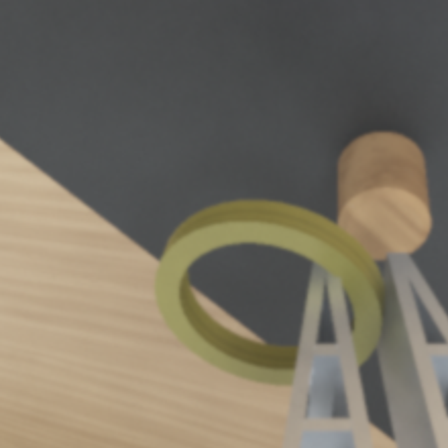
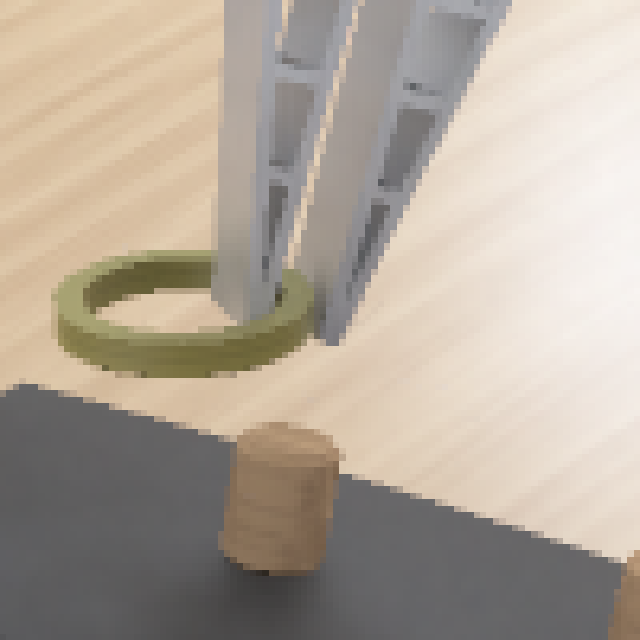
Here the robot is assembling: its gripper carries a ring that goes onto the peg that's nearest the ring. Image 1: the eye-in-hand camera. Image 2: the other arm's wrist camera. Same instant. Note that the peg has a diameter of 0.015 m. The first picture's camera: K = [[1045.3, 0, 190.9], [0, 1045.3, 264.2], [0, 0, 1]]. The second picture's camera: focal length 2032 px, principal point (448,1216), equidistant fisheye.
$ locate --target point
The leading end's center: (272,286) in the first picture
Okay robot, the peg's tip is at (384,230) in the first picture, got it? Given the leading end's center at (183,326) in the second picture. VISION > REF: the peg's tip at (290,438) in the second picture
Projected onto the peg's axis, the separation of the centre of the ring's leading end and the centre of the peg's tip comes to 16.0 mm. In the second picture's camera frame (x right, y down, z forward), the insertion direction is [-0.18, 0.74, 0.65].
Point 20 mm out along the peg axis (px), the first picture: (388,313)
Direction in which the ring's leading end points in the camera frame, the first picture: [0.26, -0.68, 0.69]
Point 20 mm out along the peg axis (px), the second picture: (312,305)
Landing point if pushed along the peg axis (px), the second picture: (168,435)
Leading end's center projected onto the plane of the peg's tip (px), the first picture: (276,222)
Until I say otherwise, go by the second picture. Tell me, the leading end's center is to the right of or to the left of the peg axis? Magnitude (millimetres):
Left, 16.7 mm
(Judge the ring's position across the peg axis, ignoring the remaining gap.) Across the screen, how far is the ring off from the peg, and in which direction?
16.7 mm to the left
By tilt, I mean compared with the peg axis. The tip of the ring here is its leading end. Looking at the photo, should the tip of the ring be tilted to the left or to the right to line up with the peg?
To the left.
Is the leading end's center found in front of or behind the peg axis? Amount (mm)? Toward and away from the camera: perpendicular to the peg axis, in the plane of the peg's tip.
In front, 5.2 mm
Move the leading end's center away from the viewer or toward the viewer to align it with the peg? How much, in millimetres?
Away, 5.2 mm
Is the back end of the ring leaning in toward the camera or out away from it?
toward
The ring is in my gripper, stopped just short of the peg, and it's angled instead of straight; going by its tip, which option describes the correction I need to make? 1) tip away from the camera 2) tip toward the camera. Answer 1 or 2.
2
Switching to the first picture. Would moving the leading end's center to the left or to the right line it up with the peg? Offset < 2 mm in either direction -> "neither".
Right
